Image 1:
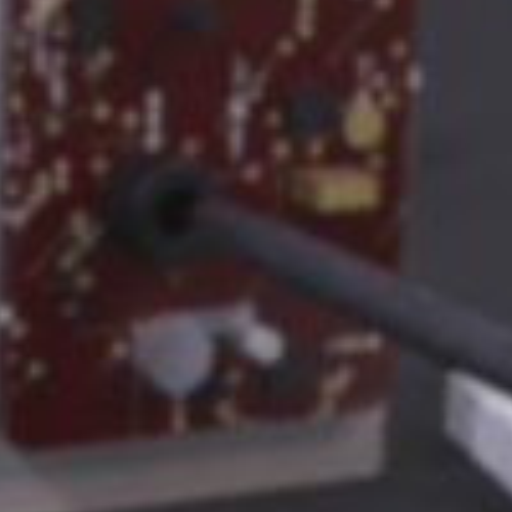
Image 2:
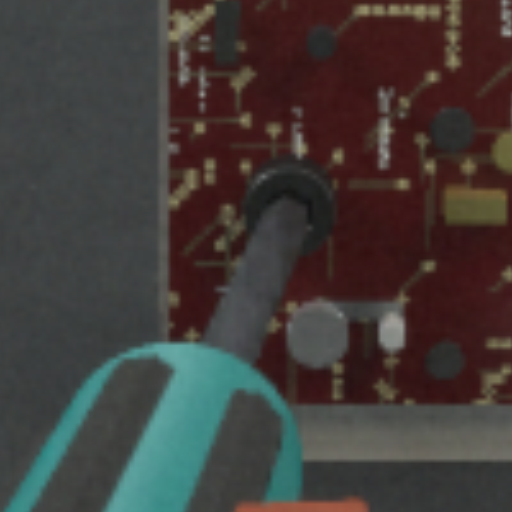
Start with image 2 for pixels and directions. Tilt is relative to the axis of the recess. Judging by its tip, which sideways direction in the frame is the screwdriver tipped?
Right
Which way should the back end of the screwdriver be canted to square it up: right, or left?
It should be canted right.
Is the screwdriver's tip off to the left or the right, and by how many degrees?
The right, 5°
